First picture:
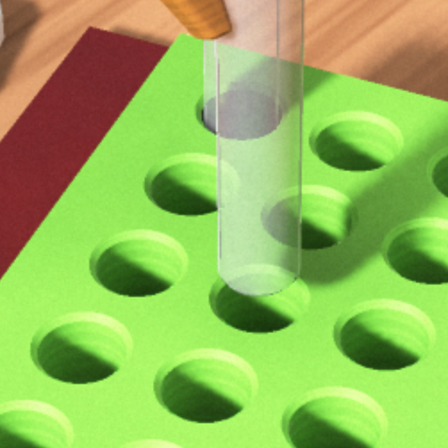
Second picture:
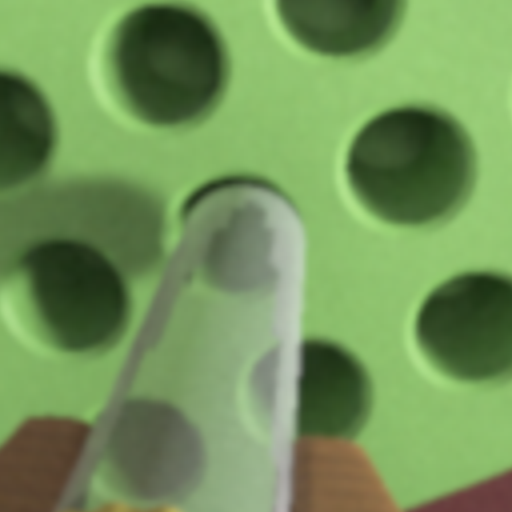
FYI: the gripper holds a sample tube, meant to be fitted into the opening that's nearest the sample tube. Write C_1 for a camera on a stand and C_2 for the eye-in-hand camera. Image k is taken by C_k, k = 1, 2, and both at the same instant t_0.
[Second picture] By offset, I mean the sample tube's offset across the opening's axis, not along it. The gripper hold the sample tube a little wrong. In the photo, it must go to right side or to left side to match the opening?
Left side

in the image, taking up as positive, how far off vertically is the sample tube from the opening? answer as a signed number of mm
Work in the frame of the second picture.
+1.8 mm

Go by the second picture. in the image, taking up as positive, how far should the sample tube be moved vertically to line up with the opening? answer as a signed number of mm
-1.8 mm
